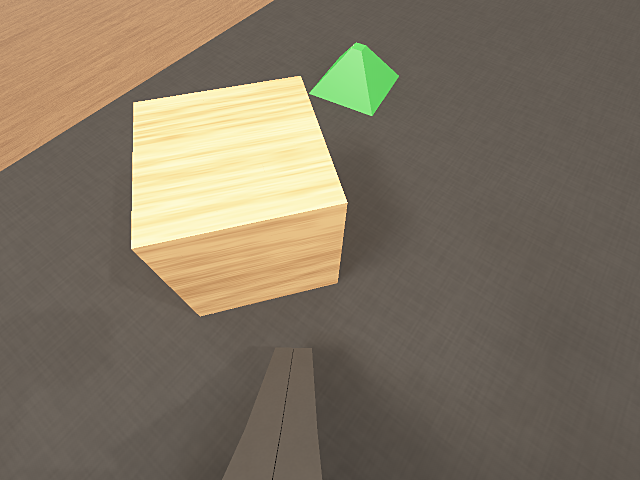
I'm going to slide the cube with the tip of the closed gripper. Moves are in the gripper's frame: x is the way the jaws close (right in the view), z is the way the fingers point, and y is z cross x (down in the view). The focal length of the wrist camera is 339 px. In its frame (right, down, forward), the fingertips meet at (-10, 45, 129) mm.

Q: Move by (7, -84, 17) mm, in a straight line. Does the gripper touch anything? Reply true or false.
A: true

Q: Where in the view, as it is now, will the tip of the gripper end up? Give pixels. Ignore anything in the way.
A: (314, 122)

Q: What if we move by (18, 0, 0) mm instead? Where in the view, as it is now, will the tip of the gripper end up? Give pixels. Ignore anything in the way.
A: (341, 359)

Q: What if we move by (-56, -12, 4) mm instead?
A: (146, 323)
